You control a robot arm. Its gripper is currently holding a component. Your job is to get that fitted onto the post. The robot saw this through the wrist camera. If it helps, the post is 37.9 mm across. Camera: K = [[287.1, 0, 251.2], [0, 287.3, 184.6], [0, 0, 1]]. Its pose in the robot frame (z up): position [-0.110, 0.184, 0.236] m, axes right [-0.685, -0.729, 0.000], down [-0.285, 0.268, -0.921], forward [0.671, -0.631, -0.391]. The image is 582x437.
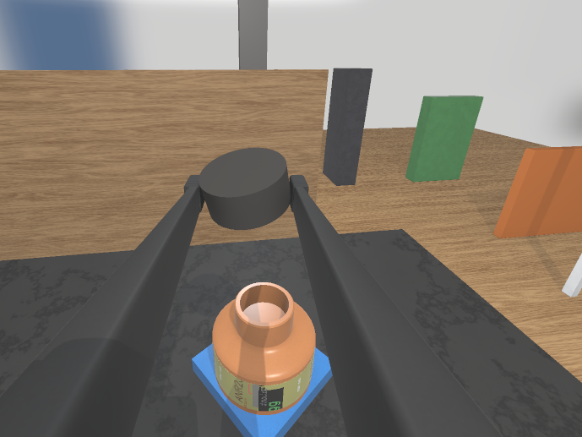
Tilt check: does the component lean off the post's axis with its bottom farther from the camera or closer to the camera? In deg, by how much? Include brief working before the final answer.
Bottom at x=249, y=201
10 mm back along its center line: x=245, y=185
If it were straight, that would be at x=249, y=182
The difference has a component of 1.6 px closer to the camera
At about 0.79 px/mm, that's 1.6 / 0.79 = 2.0 mm
Its back end leans asin(2.0 / 10) = 12° that way, so its bottom points farther from the camera
=> Farther, 12°

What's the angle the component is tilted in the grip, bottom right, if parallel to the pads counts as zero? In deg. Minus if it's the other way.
11

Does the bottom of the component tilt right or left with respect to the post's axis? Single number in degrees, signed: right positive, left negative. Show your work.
Bottom at x=249, y=201
10 mm back along its center line: x=245, y=185
If it were straight, that would be at x=249, y=182
The difference has a component of 3.7 px left
At about 2.04 px/mm, that's 3.7 / 2.04 = 1.8 mm
Its back end leans asin(1.8 / 10) = 10° that way, so its bottom points right
=> 10

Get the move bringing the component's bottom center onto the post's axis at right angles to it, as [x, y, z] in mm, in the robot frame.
[-0.5, -11.9, 0.0]

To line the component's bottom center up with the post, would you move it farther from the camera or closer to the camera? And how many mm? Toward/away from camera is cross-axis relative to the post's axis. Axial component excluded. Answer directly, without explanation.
Farther, 8.0 mm

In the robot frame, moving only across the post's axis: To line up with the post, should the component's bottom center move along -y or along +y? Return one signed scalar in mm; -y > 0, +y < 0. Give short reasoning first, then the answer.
Move right ≈ 8.8 mm, along [-0.70, -0.71, 0.00]
Move farther from the camera ≈ 8.0 mm, along [0.71, -0.70, 0.00]
y: 8.8 × -0.71 + 8.0 × -0.7 = -11.8 mm
=> 11.8

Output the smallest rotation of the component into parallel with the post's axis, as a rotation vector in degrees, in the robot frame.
[16, 1, 0]

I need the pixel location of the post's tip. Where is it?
x=264, y=302

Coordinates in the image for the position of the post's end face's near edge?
x=264, y=326

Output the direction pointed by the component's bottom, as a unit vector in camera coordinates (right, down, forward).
[0.19, 0.81, 0.56]

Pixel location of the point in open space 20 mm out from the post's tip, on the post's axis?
x=264, y=277

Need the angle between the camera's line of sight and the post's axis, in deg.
45°

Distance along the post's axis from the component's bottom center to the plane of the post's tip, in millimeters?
75.1 mm

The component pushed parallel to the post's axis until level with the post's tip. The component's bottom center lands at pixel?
x=250, y=312
